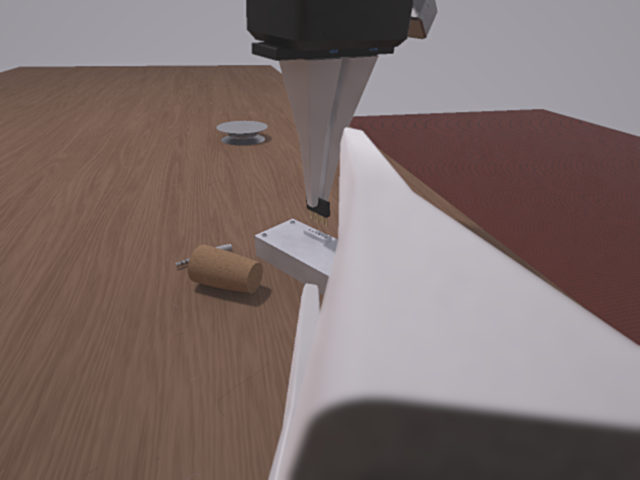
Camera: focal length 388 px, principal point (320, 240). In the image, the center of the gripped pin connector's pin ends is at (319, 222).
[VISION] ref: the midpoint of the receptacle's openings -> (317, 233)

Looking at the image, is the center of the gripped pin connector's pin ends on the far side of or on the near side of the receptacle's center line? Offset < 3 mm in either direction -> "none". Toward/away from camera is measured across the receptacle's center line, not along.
none
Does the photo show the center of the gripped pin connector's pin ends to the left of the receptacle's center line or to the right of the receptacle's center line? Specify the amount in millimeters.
right, 1 mm
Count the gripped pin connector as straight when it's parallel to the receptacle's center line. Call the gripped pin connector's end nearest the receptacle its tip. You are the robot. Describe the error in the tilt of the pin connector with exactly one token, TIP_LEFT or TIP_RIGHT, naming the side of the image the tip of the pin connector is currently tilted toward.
TIP_RIGHT
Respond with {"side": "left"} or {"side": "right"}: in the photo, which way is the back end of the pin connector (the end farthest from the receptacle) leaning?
{"side": "left"}
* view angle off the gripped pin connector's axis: 59°
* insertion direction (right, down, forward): [-0.02, 0.86, 0.50]
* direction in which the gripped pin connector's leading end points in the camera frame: [0.06, 0.83, 0.56]
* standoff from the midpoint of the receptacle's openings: 11 mm
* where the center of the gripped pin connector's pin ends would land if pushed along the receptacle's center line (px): (318, 234)
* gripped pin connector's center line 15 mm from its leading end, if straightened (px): (319, 204)
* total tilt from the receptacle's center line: 6°
